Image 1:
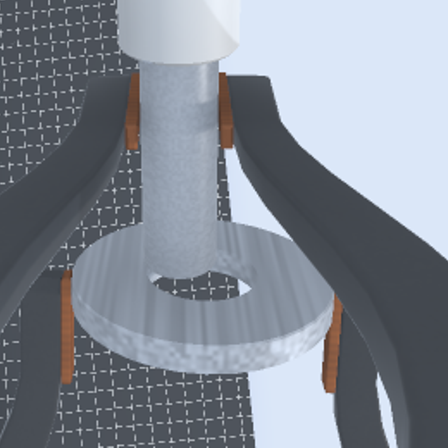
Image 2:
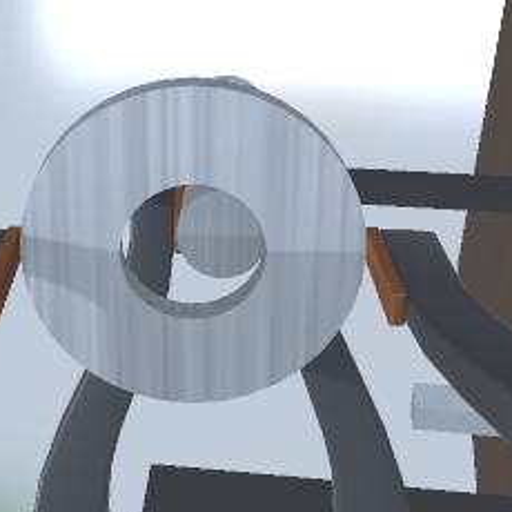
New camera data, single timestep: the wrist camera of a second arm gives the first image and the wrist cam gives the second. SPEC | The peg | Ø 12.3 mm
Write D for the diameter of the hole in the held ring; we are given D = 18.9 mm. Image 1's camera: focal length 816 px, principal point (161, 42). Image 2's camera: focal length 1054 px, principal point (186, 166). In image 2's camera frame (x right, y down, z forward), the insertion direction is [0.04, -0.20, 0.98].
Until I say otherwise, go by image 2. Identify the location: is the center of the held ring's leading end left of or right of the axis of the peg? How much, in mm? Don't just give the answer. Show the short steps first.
Leading end at (193, 239), peg at (222, 234)
Gap along the axis ≈ 3.3 mm
Pushed straight on, it lands at (194, 232)
Its miss has a component of 28.4 px left
Scale that way ≈ 7.41 px/mm
Offset = 28.4 / 7.41 = 3.8 mm
So: 3.8 mm left
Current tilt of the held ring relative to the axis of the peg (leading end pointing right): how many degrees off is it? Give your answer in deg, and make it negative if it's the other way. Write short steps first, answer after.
Leading end at (193, 239)
10 mm back along its center line: (193, 272)
If it were straight, that would be at (190, 261)
The difference has a component of 3.8 px right
At about 8.13 px/mm, that's 3.8 / 8.13 = 0.5 mm
Its tail end leans asin(0.5 / 10) = 3° that way, so its leading end points left
So: -3
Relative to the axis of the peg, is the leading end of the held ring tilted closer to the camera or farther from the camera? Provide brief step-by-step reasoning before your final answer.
Leading end at (193, 239)
10 mm back along its center line: (193, 272)
If it were straight, that would be at (190, 261)
The difference has a component of 10.7 px farther from the camera
At about 7.8 px/mm, that's 10.7 / 7.8 = 1.4 mm
Its tail end leans asin(1.4 / 10) = 8° that way, so its leading end points closer to the camera
So: Closer
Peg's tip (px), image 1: (179, 256)
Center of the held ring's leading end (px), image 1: (202, 272)
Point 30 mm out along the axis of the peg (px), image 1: (180, 396)
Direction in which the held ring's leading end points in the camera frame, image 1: [0.03, -0.98, -0.21]
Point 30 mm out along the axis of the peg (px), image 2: (219, 309)
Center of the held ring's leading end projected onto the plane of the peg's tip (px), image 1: (202, 255)
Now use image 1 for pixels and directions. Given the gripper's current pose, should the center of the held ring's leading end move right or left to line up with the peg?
Left
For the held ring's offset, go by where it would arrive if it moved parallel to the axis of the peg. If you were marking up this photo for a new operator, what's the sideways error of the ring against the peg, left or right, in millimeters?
Right, 3.8 mm
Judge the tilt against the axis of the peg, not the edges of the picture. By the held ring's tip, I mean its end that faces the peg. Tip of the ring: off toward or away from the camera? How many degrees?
Away, 8°
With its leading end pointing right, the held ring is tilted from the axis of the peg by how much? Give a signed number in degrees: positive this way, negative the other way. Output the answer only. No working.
2
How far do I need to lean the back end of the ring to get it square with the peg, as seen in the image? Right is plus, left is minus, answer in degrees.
2°
